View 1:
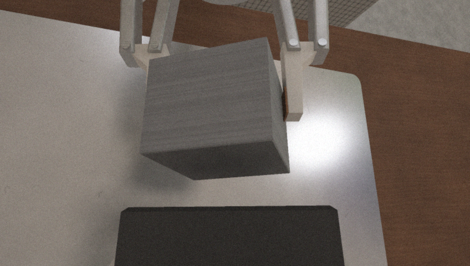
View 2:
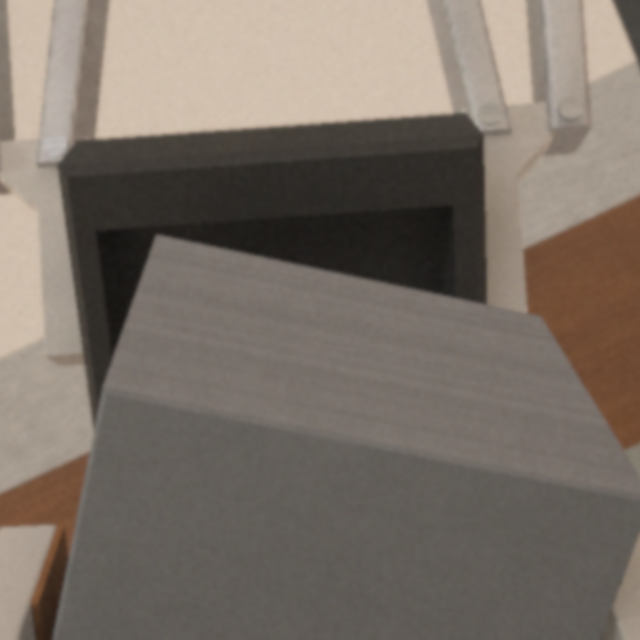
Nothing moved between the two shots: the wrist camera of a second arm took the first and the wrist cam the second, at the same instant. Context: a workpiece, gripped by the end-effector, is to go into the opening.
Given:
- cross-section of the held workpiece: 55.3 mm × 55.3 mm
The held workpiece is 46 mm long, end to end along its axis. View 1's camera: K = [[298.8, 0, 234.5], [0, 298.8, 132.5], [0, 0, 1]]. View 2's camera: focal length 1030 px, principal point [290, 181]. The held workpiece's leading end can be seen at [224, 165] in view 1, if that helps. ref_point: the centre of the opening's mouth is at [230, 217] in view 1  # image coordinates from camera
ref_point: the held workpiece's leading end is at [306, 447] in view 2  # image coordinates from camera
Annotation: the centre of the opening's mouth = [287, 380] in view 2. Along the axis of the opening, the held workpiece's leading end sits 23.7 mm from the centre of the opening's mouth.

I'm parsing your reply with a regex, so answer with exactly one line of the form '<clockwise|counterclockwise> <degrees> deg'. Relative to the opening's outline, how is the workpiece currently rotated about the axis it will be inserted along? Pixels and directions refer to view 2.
clockwise 17 deg
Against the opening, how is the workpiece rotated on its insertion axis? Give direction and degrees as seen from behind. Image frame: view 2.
Clockwise 17°
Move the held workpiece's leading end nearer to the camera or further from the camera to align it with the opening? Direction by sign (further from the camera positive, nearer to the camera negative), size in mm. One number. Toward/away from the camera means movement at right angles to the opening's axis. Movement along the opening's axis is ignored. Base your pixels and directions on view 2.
1.1
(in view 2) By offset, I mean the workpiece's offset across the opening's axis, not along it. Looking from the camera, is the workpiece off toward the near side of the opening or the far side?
Near side
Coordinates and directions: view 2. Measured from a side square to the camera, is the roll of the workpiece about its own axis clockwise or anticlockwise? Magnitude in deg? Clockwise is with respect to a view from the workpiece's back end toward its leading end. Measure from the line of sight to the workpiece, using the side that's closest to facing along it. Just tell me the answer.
16° clockwise
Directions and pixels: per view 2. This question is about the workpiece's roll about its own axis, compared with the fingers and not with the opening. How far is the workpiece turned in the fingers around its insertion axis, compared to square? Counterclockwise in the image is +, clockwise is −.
-16°
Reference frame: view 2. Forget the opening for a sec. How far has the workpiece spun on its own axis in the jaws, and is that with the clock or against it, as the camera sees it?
16 degrees with the clock
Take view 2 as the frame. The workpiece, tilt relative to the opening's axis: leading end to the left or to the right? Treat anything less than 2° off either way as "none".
none
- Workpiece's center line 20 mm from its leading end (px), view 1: [224, 125]
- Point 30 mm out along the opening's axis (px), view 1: [229, 152]
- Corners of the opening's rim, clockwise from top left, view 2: [95, 230], [453, 205], [462, 518], [135, 540]
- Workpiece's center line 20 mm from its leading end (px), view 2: [310, 527]
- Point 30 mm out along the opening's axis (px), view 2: [288, 477]
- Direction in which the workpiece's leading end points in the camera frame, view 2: [-0.01, -0.27, 0.96]
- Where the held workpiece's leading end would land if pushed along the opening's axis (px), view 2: [302, 374]
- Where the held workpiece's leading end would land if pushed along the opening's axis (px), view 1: [224, 217]
